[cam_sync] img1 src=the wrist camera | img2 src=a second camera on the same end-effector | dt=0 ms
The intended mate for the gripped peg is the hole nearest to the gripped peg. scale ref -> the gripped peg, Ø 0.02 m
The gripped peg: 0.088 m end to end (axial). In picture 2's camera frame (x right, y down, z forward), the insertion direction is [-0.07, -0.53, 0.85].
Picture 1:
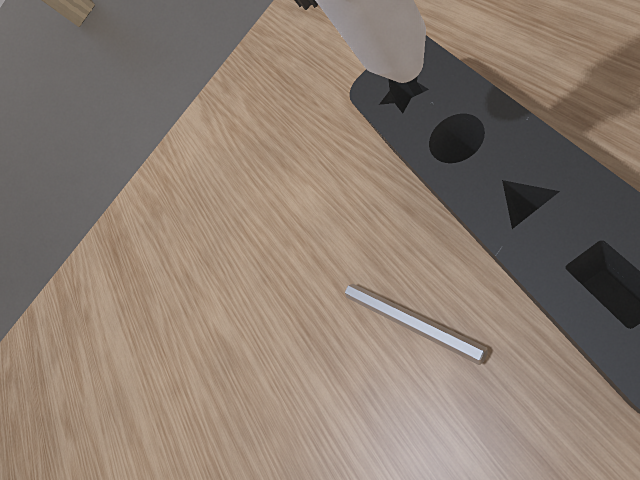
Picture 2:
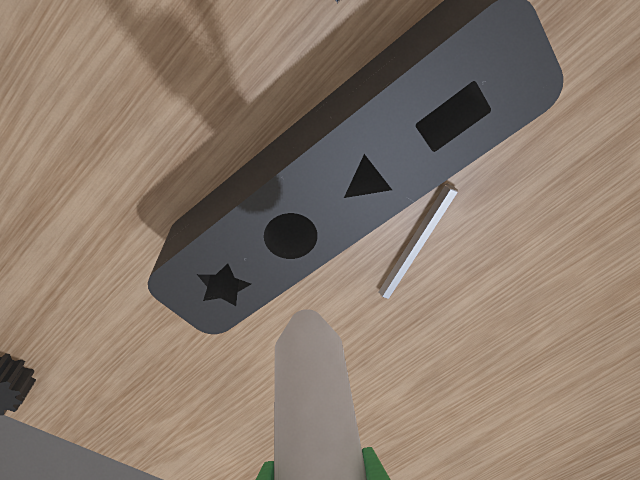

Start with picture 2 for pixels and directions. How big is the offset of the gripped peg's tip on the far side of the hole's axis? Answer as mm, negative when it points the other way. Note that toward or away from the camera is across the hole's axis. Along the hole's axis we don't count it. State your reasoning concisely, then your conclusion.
Picture 2: tip at (306, 321), hole at (290, 236)
Picture 1: tip at (407, 68), hole at (455, 138)
Let g be the gap along the axis, d the offset away from picture 2's camera, and s the offset to the right in picture 2
s ≈ 4.0 mm
In picture 2 it looks 26.9 mm out along the axis: 0.52 g + 0.85 d - 0.02 s = 26.9
In picture 1 it looks -2.1 mm across the axis (right is positive): -0.92 d - 0.4 s = -2.1
Solving: g = 51.0 mm, d = 0.5 mm
Final answer: +0.5

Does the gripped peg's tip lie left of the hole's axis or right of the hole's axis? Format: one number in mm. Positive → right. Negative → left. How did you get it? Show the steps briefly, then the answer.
Tip at (306, 321), hole at (290, 236)
Gap along the axis ≈ 51.0 mm
Pushed straight in, it lands at (300, 237)
Its miss has a component of 9.6 px right
Scale that way ≈ 2.41 px/mm
Offset = 9.6 / 2.41 = 4.0 mm
Final answer: +4.0

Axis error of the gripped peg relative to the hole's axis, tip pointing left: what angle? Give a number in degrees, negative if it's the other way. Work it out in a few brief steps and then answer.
Tip at (306, 321)
30 mm back along its center line: (313, 401)
If it were straight, that would be at (311, 401)
The difference has a component of 1.6 px right
At about 3.89 px/mm, that's 1.6 / 3.89 = 0.4 mm
Its back end leans asin(0.4 / 30) = 1° that way, so its tip points left
Final answer: +1
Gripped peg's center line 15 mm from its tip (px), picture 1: (387, 35)
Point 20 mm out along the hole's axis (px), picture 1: (440, 111)
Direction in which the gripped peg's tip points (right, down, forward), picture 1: [0.53, 0.29, 0.80]
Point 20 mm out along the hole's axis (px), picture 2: (291, 264)
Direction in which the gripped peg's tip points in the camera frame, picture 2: [-0.09, -0.52, 0.85]
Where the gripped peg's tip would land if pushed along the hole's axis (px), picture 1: (454, 147)
